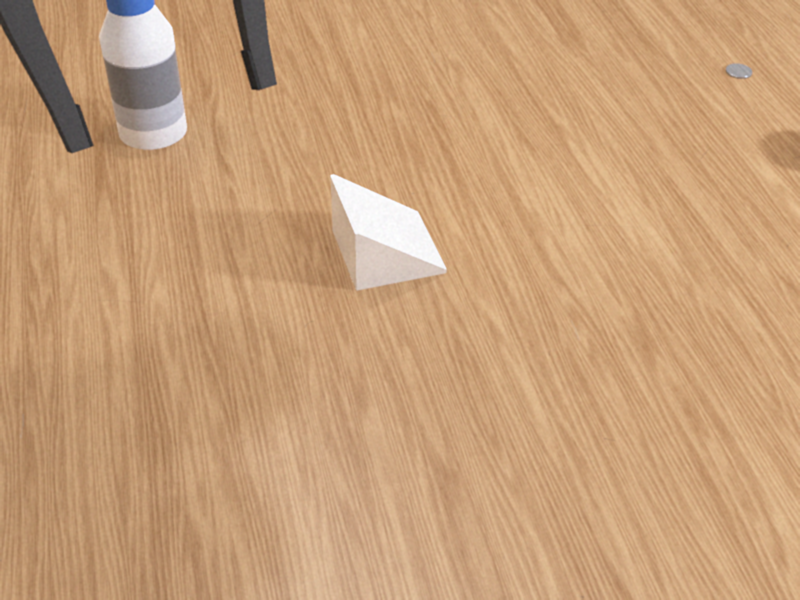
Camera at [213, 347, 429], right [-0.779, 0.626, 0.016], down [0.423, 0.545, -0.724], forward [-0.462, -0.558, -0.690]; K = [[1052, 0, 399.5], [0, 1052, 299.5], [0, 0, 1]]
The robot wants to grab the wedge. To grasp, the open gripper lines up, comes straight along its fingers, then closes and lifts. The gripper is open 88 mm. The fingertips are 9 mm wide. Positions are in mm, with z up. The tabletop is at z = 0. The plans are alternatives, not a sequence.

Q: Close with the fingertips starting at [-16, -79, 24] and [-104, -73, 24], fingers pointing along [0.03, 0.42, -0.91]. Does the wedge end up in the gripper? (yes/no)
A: no

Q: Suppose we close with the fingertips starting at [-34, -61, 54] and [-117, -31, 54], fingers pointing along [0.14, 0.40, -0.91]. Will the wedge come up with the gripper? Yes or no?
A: No
